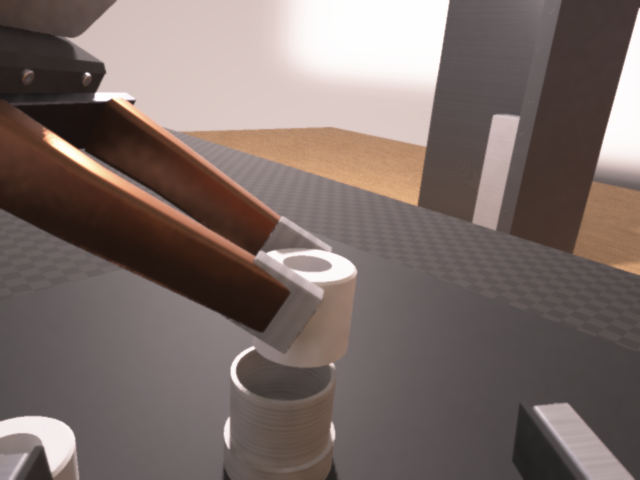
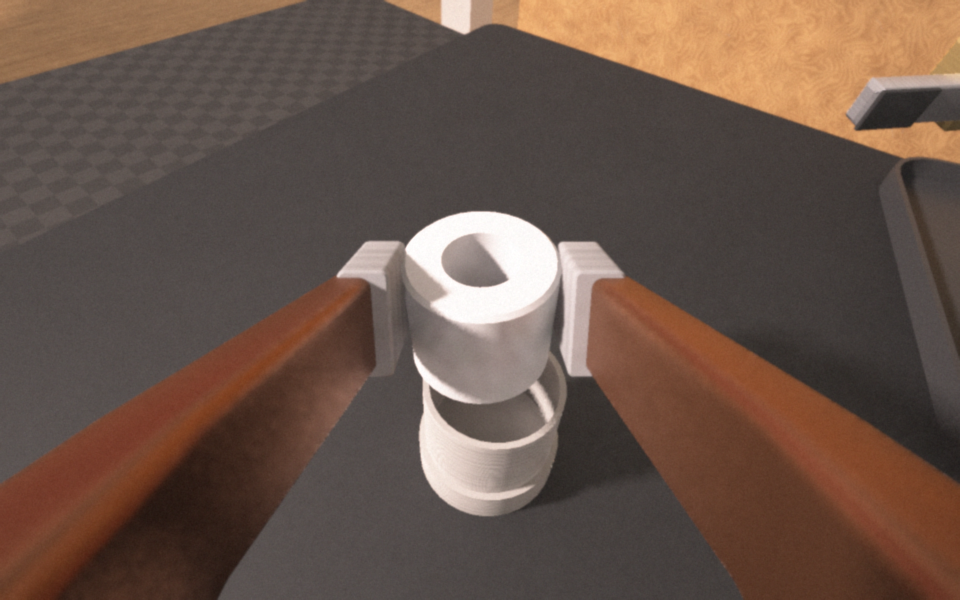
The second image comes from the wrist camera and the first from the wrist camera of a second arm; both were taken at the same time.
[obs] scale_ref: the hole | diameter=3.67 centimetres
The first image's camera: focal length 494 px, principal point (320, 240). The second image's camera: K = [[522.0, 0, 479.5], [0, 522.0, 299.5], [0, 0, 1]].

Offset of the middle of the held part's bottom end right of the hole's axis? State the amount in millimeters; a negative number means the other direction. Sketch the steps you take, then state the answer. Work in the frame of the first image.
Leading end at (300, 341), hole at (284, 369)
Gap along the axis ≈ 10.4 mm
Pushed straight in, it lands at (298, 364)
Its miss has a component of 13.7 px right
Scale that way ≈ 2.59 px/mm
Offset = 13.7 / 2.59 = 5.3 mm
So: 5.3
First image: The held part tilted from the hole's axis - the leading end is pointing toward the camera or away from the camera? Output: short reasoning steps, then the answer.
If it were straight, the held part would be seen about 59° from end-on
It's seen about 61° from end-on
Its tail end leans 61 - 59 = 2° away from the camera, so its leading end points toward the camera
So: Toward
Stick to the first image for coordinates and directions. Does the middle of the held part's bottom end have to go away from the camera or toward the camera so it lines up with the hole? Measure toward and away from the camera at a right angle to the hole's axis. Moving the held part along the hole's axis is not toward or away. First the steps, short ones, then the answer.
The first image: leading end at (300, 341), hole at (284, 369)
The second image: leading end at (481, 345), hole at (494, 382)
Let g be the gap along the axis, d the offset away from the first image's camera, and s the offset to the right in the first image
s ≈ 5.3 mm
In the first image it looks 10.7 mm out along the axis: 0.82 g + 0.57 d - 0.01 s = 10.7
In the second image it looks -4.9 mm across the axis (right is positive): -0.98 d - 0.21 s = -4.9
Solving: g = 10.4 mm, d = 3.9 mm
So: Toward
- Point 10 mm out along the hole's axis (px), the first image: (285, 347)
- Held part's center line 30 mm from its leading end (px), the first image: (307, 268)
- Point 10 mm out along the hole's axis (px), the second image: (497, 361)
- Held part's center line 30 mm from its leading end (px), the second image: (481, 264)
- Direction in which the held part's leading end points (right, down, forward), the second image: [0.00, 0.68, 0.73]
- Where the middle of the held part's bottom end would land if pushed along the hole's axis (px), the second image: (479, 367)
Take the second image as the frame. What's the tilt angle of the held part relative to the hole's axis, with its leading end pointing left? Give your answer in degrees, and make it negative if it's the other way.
-3
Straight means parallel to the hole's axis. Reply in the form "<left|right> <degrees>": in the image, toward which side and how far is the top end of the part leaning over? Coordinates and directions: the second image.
left 3
